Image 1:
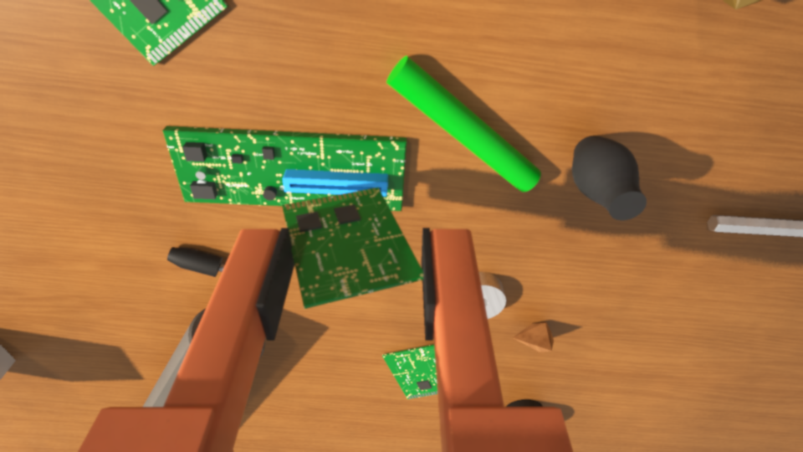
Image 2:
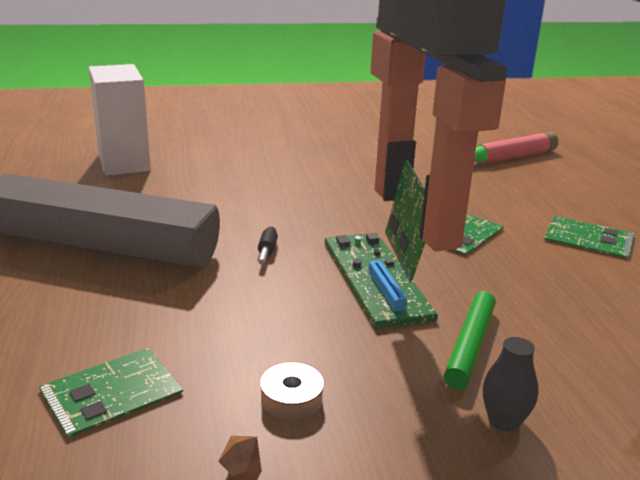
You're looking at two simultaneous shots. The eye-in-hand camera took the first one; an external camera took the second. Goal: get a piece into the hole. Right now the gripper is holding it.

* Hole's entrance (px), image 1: (335,187)
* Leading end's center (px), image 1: (331,197)
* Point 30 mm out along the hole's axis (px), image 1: (326,233)
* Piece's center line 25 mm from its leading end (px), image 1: (345,235)
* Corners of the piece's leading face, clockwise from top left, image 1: (281,204), (378,186), (378,190), (282,207)
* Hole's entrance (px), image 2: (387,279)
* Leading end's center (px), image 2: (397,256)
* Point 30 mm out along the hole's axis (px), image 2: (391,231)
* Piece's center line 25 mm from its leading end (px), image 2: (408,224)
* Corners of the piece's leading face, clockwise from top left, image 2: (384,233), (387,232), (411,282), (409,282)
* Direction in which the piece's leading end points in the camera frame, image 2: [-0.14, 0.70, 0.70]
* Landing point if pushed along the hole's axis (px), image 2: (395,278)
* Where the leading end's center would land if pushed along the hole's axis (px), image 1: (335,177)
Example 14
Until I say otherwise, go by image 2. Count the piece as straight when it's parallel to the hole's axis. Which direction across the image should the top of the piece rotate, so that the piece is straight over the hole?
Left
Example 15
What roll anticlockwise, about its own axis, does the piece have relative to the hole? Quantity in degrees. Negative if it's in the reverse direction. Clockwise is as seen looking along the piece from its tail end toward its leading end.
3.1
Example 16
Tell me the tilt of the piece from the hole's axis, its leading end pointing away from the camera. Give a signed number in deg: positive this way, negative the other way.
16.6
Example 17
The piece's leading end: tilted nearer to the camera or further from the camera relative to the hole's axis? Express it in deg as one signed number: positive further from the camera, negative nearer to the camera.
16.6
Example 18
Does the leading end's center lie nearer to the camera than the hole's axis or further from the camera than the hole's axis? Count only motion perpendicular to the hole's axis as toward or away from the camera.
Further
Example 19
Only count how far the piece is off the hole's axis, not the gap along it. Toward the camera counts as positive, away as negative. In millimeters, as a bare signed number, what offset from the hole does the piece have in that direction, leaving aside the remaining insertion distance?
-1.7
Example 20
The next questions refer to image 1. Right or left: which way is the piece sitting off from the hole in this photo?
left
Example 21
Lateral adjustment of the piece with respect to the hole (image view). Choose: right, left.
Right
